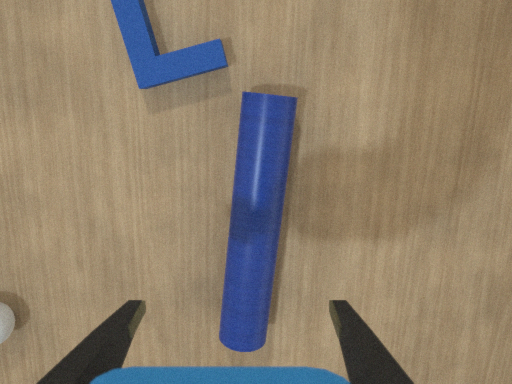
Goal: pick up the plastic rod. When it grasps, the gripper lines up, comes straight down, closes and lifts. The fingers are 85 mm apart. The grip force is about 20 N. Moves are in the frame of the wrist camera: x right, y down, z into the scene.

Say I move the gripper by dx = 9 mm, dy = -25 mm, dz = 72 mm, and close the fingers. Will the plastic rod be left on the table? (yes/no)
yes

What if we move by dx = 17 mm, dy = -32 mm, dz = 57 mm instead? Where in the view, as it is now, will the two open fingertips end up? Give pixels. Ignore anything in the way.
(199, 226) and (338, 226)

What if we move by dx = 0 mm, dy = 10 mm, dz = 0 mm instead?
(145, 326) and (328, 326)

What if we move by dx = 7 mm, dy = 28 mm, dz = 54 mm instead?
(183, 325) and (323, 325)
